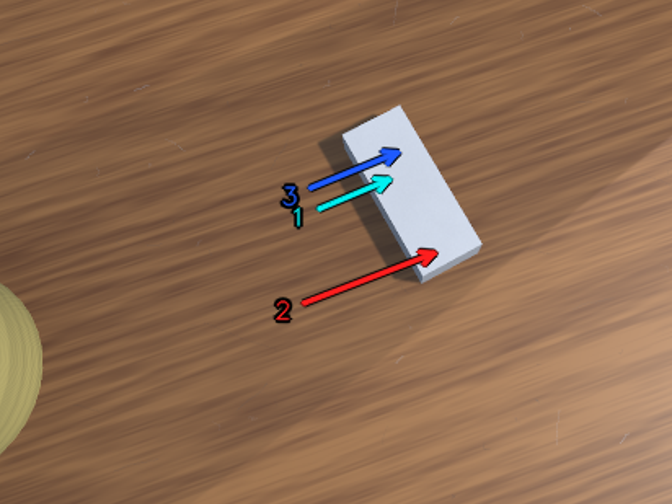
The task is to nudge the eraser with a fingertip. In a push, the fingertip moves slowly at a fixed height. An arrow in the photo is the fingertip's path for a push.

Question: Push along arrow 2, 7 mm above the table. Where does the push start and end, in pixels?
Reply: From [303, 303] to [434, 253]

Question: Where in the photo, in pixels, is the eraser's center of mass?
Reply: [410, 194]

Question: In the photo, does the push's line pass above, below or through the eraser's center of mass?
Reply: Below it

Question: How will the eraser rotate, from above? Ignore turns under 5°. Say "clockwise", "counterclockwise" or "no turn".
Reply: counterclockwise
